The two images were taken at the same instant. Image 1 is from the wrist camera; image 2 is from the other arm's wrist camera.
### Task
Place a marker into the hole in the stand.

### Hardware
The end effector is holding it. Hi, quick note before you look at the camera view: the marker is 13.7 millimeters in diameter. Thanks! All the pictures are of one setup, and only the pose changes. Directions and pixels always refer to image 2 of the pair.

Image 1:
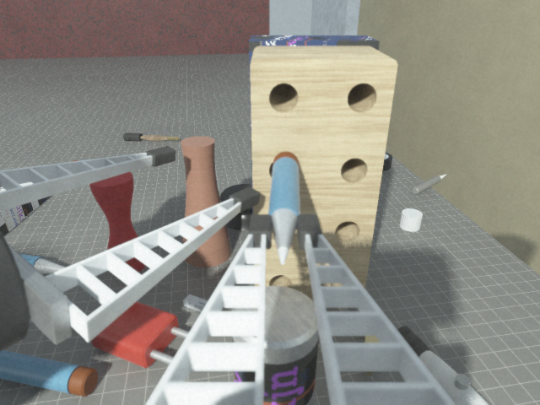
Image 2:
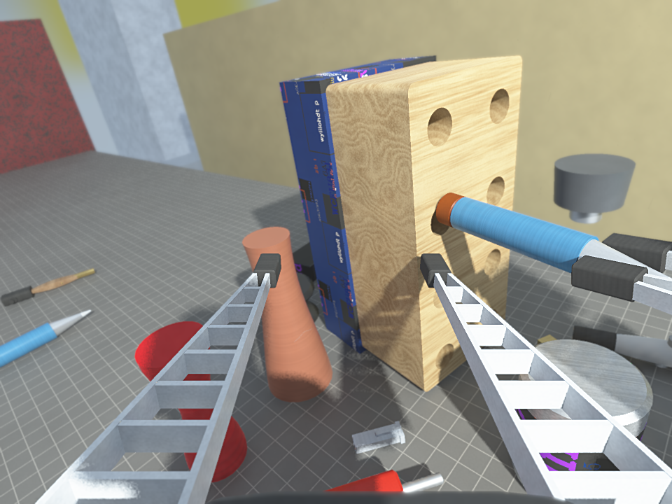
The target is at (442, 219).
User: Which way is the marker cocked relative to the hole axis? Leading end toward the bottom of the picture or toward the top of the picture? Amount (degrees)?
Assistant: up, 3.4°
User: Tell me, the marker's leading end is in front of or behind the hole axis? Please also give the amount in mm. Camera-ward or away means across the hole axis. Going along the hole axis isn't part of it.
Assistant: in front, 1.0 mm
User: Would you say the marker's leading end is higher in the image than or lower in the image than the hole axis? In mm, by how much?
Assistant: higher, 5.3 mm
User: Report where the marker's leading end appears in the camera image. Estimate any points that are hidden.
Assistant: (445, 207)
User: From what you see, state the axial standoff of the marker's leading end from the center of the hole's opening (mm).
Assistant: 0.5 mm

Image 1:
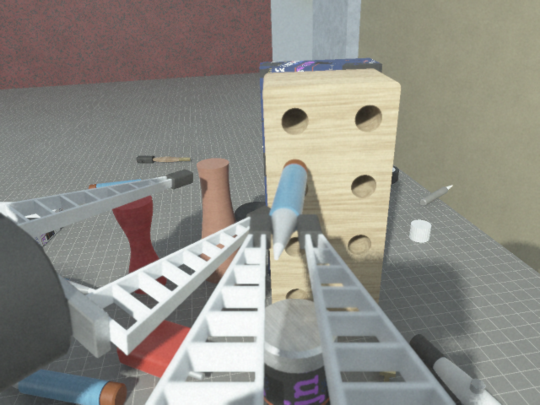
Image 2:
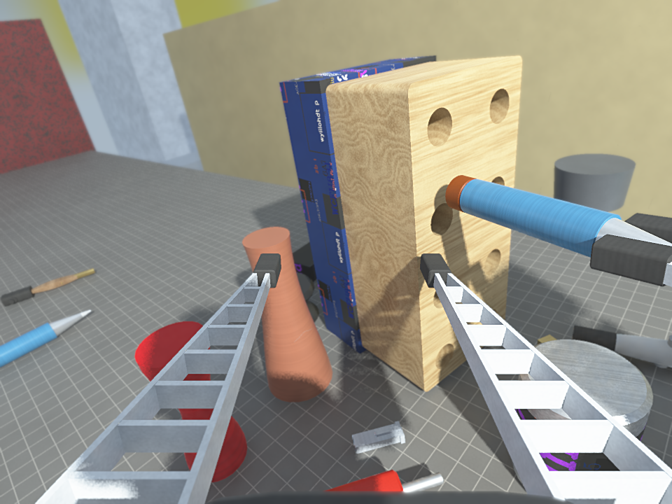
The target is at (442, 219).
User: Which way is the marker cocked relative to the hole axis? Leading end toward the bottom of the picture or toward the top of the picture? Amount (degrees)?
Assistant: up, 3.6°
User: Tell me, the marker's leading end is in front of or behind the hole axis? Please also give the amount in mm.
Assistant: in front, 7.3 mm
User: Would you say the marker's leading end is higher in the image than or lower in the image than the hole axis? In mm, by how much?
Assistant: higher, 12.7 mm
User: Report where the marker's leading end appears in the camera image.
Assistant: (456, 191)
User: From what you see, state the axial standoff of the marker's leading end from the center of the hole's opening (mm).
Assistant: 8.0 mm

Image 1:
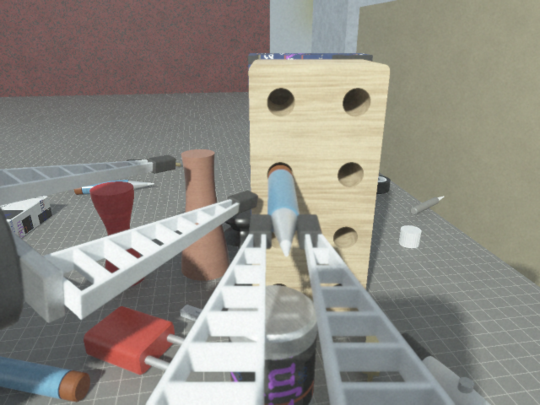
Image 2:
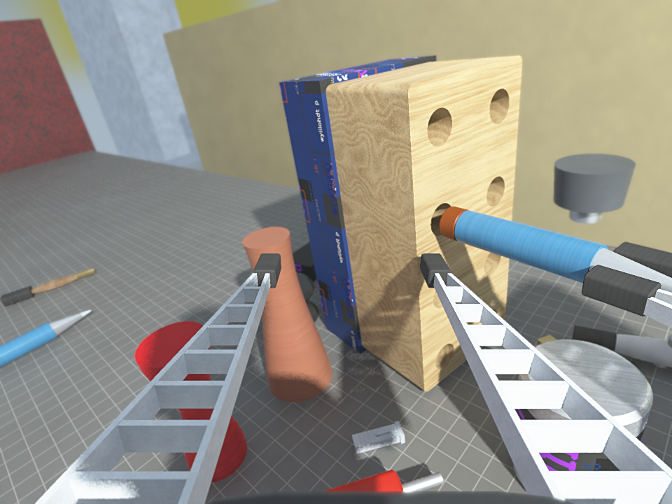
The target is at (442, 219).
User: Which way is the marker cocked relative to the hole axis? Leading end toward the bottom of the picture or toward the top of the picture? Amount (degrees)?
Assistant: 0.0°
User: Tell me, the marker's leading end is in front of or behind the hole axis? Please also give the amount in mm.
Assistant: 0.0 mm
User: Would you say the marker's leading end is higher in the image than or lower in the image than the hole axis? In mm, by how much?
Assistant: 0.0 mm
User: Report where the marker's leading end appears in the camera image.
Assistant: (448, 221)
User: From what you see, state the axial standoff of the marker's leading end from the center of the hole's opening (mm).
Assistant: 3.4 mm

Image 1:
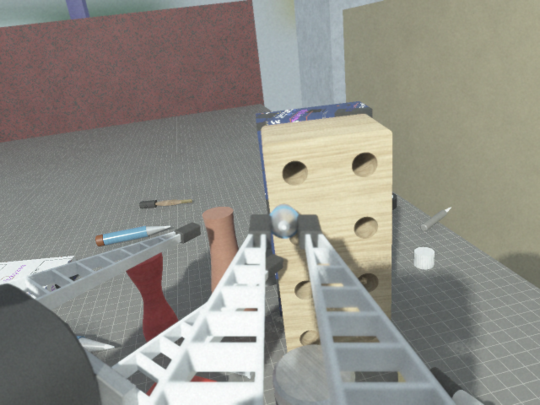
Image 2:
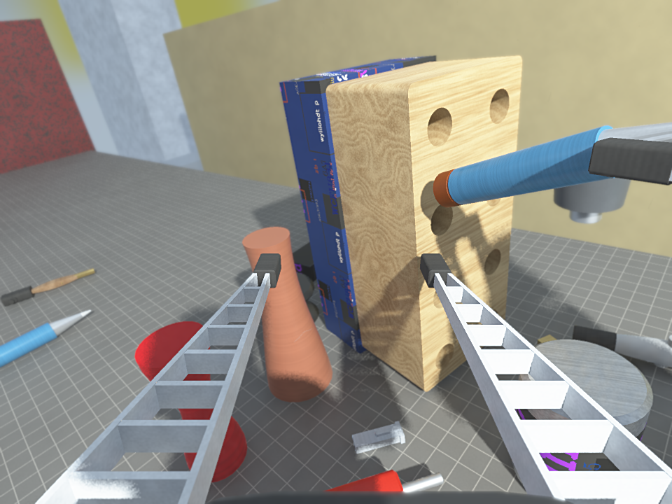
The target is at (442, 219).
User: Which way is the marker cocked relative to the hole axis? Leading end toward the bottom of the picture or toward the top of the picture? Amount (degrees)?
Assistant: down, 17.9°
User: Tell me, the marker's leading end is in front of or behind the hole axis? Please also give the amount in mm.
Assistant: in front, 16.6 mm
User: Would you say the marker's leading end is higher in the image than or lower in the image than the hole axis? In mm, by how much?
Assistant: higher, 11.7 mm
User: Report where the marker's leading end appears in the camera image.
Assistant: (444, 190)
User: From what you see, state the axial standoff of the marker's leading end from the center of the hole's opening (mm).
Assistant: 9.2 mm
